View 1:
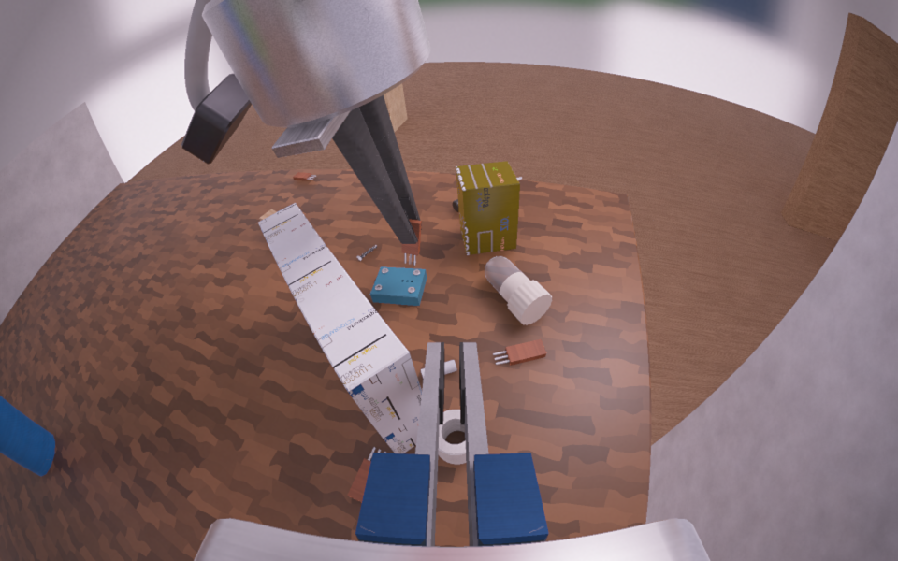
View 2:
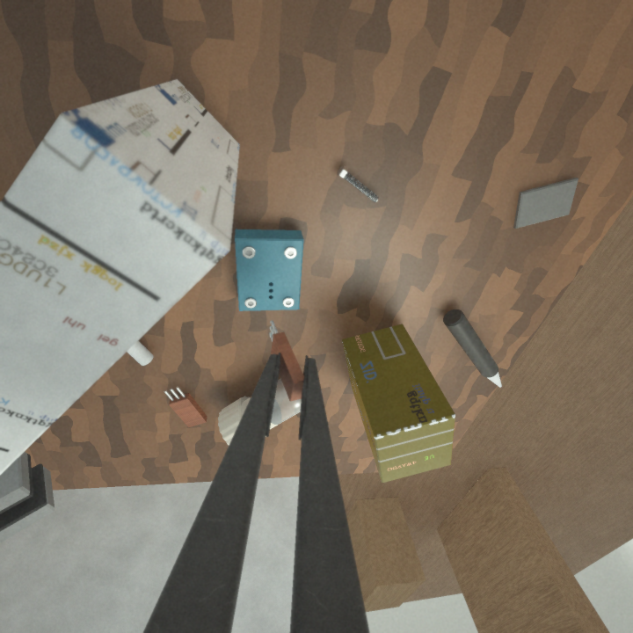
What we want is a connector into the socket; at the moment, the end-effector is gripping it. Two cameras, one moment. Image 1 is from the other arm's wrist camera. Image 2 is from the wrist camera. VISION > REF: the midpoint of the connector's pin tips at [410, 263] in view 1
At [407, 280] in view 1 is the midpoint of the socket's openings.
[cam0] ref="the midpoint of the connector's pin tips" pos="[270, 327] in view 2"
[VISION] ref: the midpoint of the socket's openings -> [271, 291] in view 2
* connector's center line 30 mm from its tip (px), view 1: [412, 224]
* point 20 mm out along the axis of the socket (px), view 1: [402, 261]
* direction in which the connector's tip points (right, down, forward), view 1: [-0.10, 0.81, 0.57]
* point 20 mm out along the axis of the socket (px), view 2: [273, 317]
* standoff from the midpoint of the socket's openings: 19.4 mm
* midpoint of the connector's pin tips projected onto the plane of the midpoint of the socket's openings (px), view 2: [268, 301]
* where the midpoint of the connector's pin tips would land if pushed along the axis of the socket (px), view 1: [414, 282]
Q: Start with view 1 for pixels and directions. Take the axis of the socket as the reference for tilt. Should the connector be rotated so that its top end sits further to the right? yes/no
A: no
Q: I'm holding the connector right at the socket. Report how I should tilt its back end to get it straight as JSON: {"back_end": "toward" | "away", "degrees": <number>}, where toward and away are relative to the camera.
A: {"back_end": "toward", "degrees": 10.0}
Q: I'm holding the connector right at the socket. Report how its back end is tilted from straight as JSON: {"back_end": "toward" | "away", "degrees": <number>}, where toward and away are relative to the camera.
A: {"back_end": "away", "degrees": 10.0}
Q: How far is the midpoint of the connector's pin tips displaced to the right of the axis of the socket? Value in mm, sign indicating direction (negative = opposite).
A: 4.9
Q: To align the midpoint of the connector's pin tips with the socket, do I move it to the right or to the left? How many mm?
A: left, 4.9 mm
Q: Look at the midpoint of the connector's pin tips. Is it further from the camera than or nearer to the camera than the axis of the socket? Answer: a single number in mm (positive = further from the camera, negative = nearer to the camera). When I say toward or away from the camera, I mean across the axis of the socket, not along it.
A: -3.2
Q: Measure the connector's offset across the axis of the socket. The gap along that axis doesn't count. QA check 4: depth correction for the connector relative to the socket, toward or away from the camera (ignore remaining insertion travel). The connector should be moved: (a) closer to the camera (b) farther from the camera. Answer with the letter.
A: b
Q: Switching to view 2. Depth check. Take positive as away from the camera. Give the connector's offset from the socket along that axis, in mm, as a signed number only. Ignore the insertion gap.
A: +5.6
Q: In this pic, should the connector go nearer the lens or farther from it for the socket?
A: Nearer
